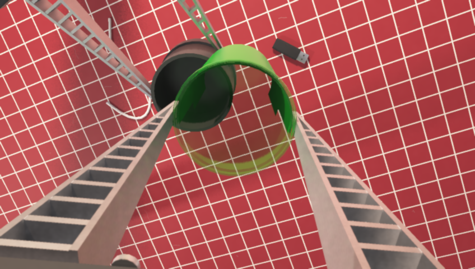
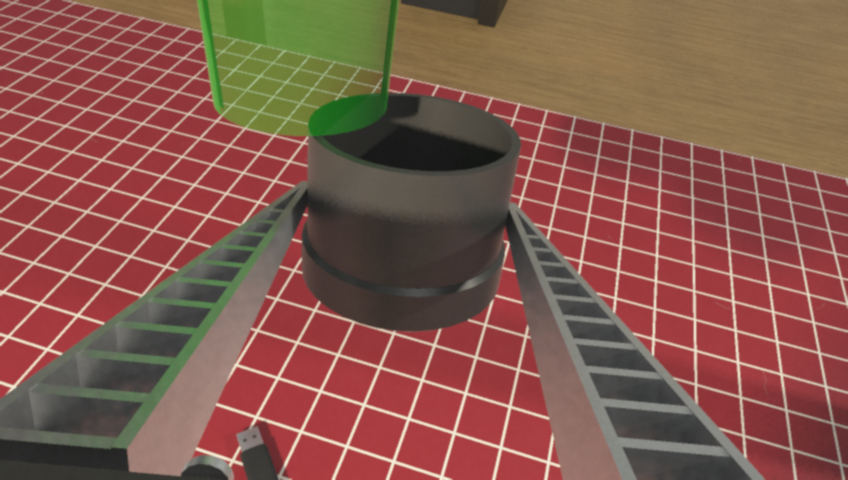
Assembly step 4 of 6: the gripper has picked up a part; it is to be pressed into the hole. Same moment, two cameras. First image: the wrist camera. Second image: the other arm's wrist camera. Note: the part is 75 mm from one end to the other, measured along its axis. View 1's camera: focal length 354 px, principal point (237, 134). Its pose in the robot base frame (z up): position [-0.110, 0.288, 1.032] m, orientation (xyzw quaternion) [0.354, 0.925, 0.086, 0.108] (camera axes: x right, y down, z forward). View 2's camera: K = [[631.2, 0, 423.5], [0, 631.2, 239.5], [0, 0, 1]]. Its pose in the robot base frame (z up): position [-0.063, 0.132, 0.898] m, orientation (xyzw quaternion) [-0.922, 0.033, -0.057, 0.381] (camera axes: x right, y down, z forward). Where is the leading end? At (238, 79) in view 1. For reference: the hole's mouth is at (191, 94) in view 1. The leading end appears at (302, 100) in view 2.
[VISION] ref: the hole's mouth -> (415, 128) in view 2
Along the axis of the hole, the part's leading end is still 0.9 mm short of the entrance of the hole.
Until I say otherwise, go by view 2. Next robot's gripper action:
Shift the part 30 mm to the right and 12 mm nearer to the camera. Then push it straight in.
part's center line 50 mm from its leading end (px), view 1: (235, 104)
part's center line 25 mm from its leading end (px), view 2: (300, 4)
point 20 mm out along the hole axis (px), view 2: (423, 51)
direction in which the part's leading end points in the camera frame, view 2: [-0.09, 0.83, 0.55]
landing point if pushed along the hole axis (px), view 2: (302, 103)
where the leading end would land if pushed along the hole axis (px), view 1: (238, 79)
